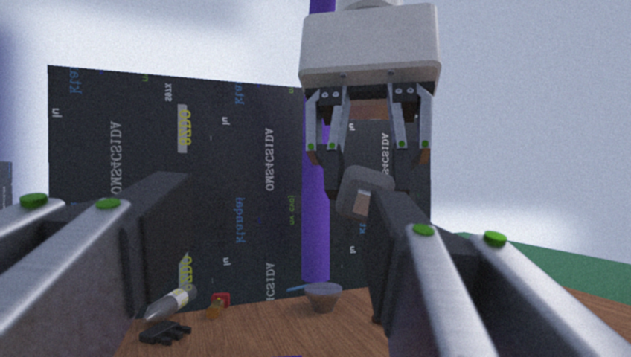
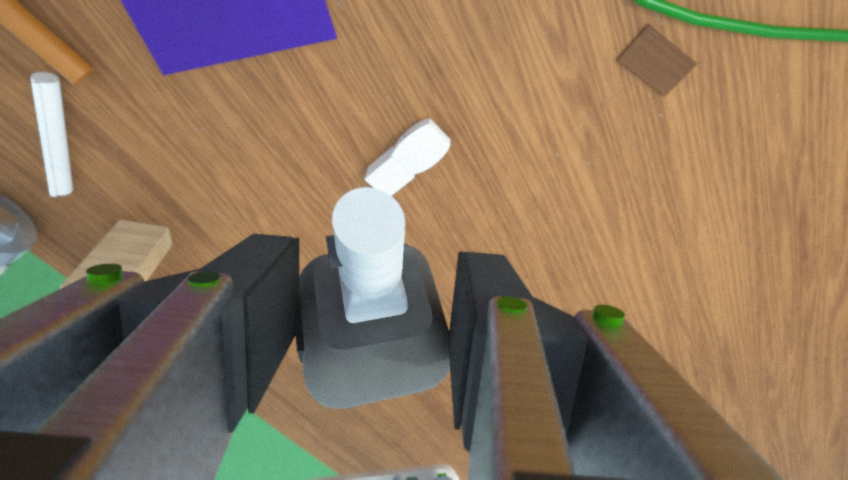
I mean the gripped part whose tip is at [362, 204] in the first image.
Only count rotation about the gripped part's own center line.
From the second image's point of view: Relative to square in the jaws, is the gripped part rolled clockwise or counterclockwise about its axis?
Counterclockwise
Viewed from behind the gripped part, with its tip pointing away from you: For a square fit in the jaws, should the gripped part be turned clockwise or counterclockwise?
Clockwise
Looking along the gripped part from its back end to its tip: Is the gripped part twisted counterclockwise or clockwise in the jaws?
Counterclockwise
